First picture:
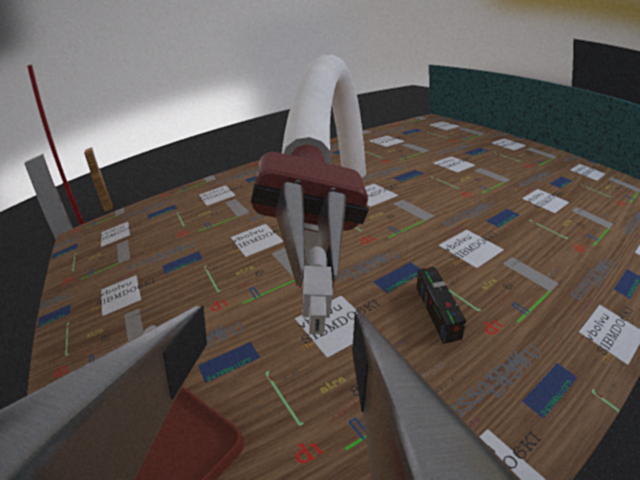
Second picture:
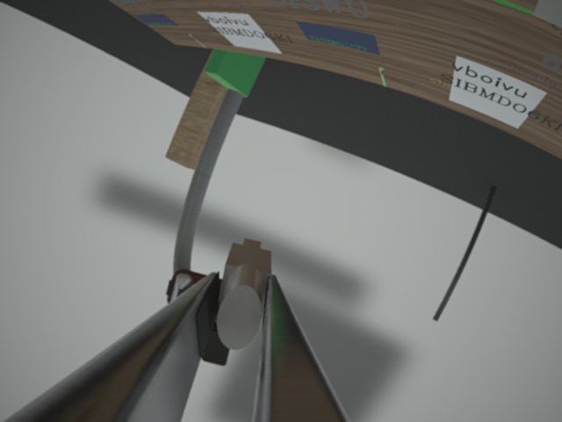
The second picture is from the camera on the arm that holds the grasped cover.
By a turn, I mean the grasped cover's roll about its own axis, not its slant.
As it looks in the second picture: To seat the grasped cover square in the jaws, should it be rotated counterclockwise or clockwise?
counterclockwise
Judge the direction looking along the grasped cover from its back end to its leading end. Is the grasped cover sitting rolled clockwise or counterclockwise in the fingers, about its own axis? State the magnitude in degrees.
clockwise, 11.7 deg
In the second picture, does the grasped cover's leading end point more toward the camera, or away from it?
away
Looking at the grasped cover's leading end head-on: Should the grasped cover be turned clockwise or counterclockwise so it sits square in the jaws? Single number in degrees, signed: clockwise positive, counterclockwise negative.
11.7
